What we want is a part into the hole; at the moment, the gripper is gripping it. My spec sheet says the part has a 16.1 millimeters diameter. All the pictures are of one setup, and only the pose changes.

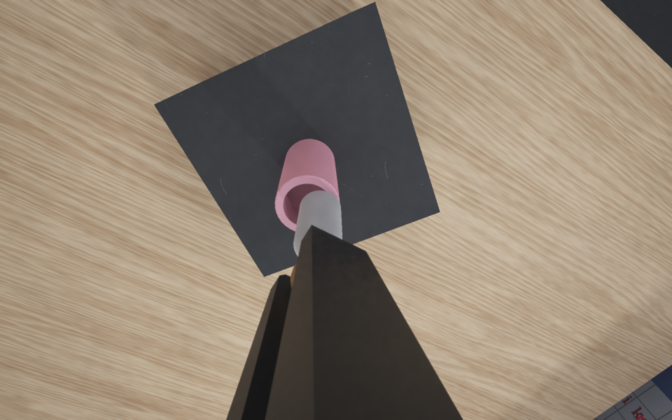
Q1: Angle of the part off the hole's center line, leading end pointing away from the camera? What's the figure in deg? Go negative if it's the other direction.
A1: -0.7
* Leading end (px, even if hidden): (320, 208)
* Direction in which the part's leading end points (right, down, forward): [-0.01, -0.47, 0.88]

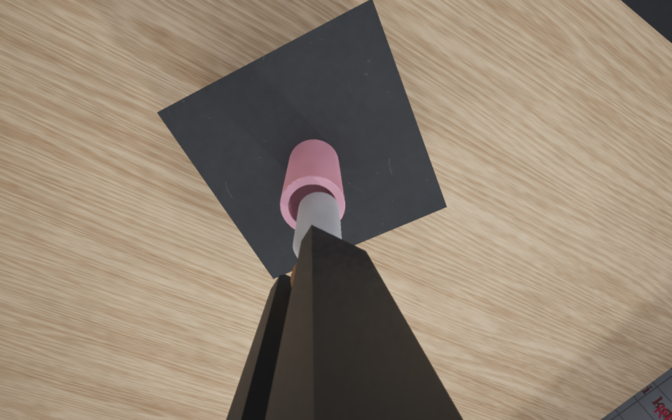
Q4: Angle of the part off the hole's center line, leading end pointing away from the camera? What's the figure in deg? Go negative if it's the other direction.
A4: +0.3
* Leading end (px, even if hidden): (318, 210)
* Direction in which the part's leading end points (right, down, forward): [-0.02, -0.45, 0.89]

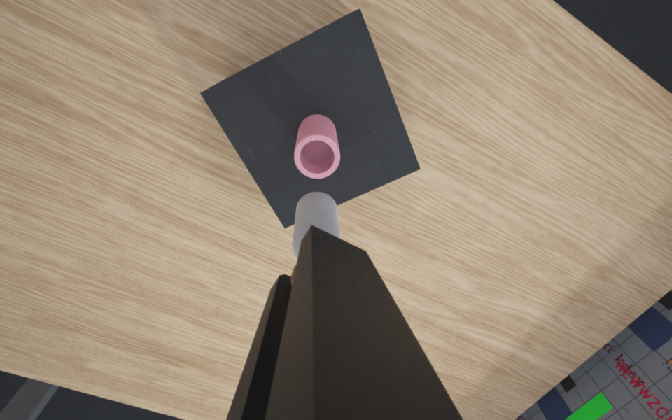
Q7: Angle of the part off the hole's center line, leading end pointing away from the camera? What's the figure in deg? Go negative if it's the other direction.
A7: 0.0
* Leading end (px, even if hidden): (316, 209)
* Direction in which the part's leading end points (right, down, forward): [-0.05, -0.46, 0.89]

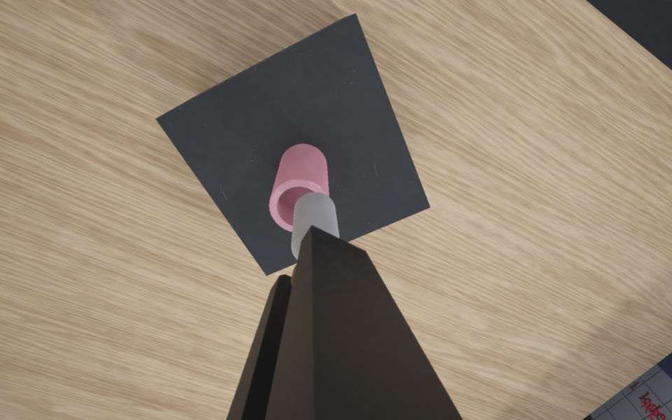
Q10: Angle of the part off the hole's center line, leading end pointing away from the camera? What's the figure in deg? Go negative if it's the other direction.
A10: +0.2
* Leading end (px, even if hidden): (314, 210)
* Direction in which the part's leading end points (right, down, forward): [-0.07, -0.46, 0.89]

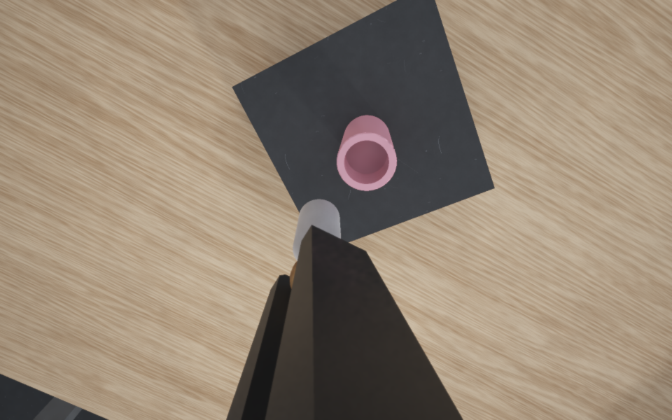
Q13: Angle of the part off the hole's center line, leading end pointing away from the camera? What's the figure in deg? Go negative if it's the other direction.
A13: +1.5
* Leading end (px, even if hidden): (319, 217)
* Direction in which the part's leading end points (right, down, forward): [-0.02, -0.38, 0.92]

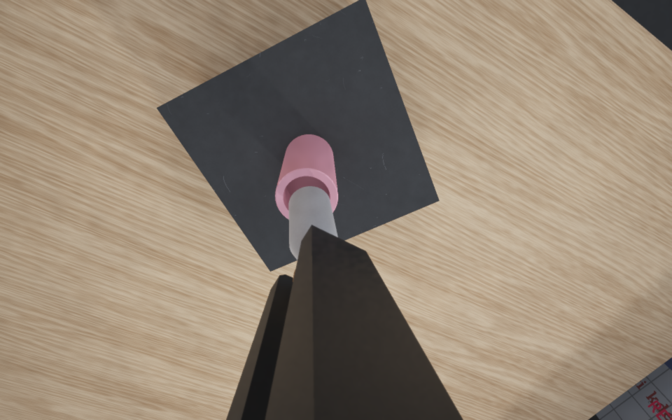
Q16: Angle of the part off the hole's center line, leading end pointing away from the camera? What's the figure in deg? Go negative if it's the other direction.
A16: -3.6
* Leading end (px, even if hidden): (309, 204)
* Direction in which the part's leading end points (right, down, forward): [-0.12, -0.51, 0.85]

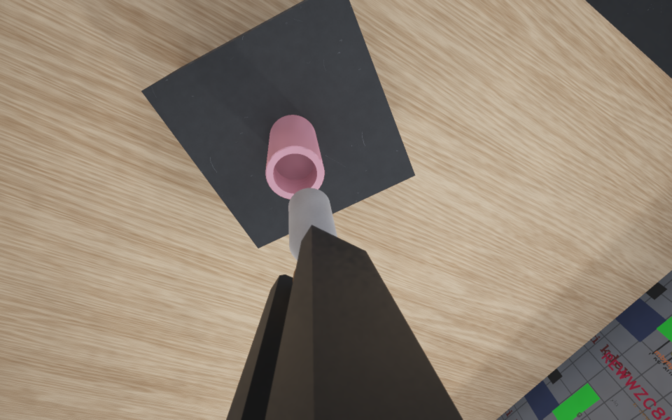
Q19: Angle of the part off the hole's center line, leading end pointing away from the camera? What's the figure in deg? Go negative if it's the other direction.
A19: -0.2
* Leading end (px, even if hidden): (309, 205)
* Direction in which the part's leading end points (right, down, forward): [-0.12, -0.50, 0.86]

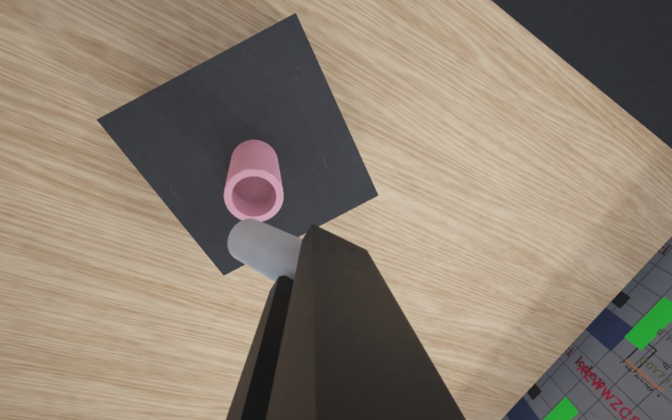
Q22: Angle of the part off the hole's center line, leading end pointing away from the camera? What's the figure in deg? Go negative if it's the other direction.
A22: +11.8
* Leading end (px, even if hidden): (246, 239)
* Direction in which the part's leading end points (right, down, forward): [-0.70, -0.21, 0.68]
